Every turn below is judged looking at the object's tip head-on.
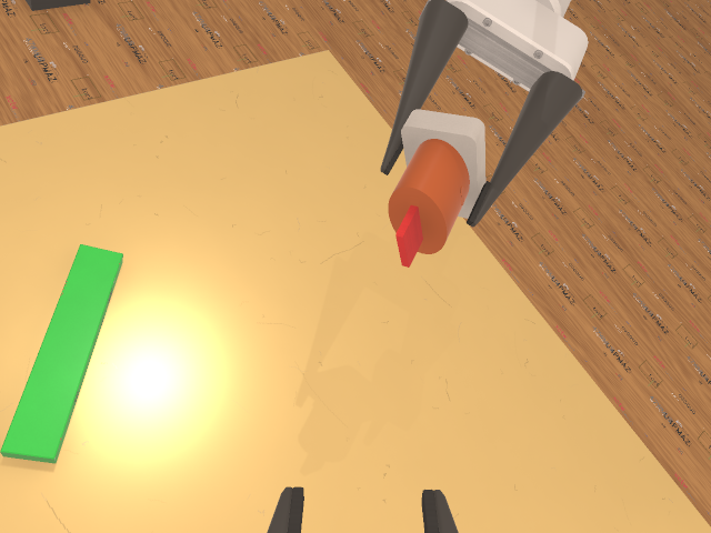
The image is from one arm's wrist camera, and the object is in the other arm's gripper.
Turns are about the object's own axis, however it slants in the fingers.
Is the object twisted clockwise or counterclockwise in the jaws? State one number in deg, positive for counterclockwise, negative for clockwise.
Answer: 30
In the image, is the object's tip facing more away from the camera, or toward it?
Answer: Toward
